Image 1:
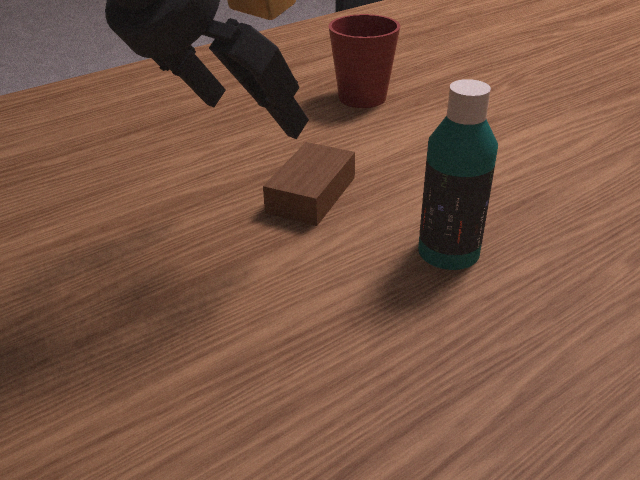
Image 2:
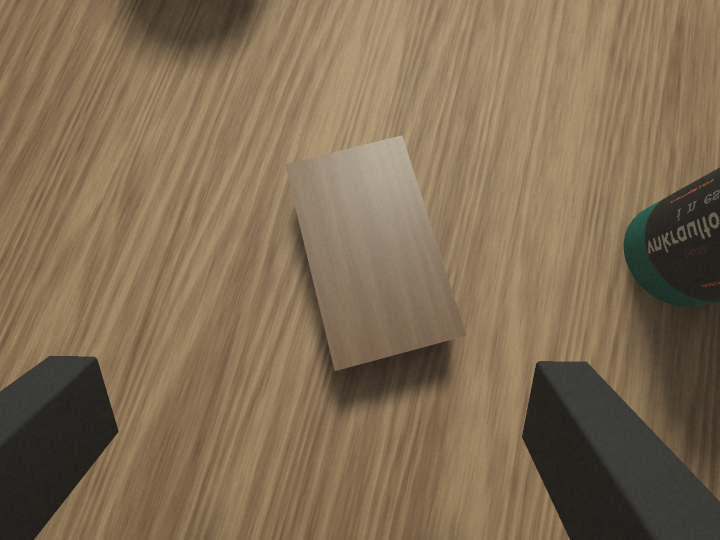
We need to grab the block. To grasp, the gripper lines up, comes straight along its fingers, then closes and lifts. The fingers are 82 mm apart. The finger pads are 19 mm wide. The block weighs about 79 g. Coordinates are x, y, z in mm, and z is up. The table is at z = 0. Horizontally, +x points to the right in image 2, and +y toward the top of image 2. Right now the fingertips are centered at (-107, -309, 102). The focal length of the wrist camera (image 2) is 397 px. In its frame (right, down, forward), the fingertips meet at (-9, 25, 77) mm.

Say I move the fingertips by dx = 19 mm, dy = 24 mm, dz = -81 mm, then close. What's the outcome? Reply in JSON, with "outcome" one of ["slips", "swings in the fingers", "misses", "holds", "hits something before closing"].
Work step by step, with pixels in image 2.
Open fingertips: (288, 319) and (490, 321)
Their height above the table: 21 mm
Way in: clear.
The fingers overlap it by 16 mm from their tips.
Width at the pads: 56 mm
Once gripped, the pads press on it about 5° from head-on.
Weight: about 79 g
Center of mass: (370, 254)
The pads can hold that.
Answer: {"outcome": "holds"}

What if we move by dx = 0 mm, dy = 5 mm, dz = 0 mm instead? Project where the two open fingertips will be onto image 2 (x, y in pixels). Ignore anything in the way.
(111, 369) and (525, 374)

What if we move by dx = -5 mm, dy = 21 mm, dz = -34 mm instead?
(176, 311) and (458, 314)

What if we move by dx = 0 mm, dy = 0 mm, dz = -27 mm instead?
(174, 387) and (486, 391)

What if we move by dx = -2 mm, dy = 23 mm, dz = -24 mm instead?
(170, 298) and (477, 300)
